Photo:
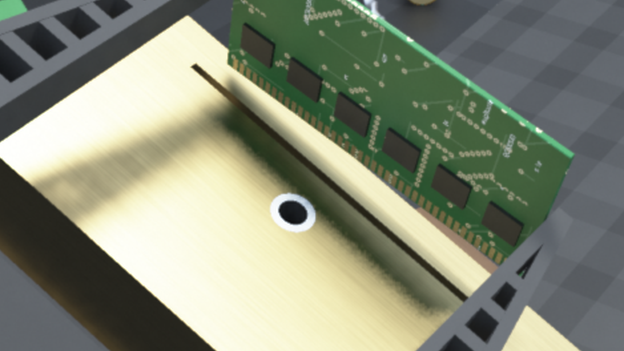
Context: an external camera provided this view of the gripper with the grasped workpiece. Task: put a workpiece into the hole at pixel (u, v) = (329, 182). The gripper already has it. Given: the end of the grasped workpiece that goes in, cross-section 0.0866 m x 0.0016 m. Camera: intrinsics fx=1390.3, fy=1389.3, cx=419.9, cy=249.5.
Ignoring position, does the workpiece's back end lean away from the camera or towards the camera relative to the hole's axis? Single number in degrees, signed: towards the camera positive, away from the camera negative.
3
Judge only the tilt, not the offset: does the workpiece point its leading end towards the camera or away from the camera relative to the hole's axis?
Away
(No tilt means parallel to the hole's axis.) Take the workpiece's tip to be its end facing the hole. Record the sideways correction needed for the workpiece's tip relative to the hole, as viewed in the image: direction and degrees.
Left, 8°
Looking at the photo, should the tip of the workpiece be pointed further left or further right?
It should be pointed further left.
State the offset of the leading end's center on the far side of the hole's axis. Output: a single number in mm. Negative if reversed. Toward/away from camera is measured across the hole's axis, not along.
3.2
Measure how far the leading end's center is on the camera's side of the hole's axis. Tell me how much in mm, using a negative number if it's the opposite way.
-3.2
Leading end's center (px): (369, 166)
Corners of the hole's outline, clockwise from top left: (194, 71), (200, 66), (469, 297), (463, 303)
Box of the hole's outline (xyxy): [194, 66, 469, 303]
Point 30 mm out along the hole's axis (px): (368, 101)
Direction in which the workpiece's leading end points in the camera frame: [-0.18, 0.56, 0.80]
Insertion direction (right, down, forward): [-0.33, 0.55, 0.77]
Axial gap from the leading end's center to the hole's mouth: 7.5 mm
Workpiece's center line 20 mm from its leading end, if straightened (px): (397, 112)
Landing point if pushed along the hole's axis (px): (360, 185)
